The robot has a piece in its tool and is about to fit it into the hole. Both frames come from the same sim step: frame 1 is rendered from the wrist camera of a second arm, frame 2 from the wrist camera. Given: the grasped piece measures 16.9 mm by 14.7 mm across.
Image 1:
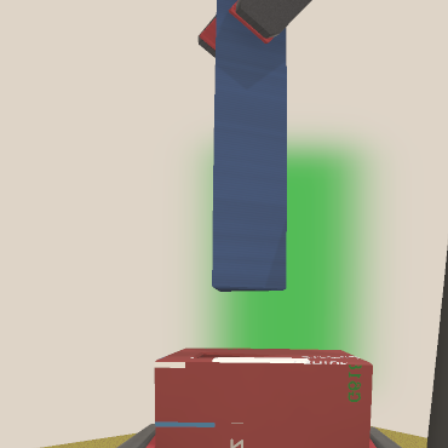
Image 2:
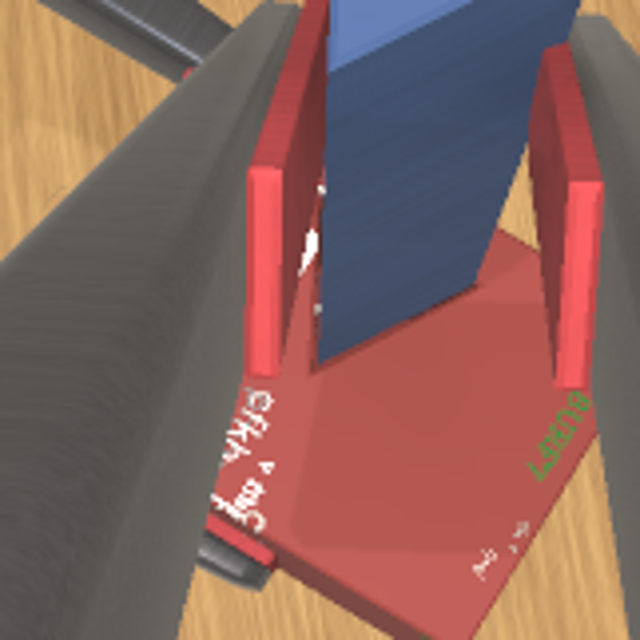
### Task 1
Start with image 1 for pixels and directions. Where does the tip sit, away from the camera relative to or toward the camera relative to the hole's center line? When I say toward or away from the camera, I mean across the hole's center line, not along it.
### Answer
away

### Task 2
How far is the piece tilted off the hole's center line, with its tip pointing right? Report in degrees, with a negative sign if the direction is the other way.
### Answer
0

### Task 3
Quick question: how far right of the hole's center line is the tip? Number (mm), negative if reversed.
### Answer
2.7

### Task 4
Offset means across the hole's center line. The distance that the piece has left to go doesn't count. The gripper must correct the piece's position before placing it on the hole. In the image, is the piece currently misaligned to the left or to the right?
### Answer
To the right
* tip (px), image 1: (239, 290)
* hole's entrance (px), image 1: (225, 355)
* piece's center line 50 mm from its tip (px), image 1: (241, 67)
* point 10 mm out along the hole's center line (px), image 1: (225, 306)
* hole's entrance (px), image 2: (370, 281)
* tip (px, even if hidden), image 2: (372, 281)
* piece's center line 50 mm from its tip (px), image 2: (394, 130)
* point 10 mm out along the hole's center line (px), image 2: (373, 259)
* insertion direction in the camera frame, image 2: [-0.03, 0.35, 0.94]
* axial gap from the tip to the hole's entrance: 13.5 mm
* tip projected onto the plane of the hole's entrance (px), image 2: (368, 309)
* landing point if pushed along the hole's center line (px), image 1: (238, 354)

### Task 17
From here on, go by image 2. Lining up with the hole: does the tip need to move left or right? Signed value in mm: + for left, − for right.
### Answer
-0.2
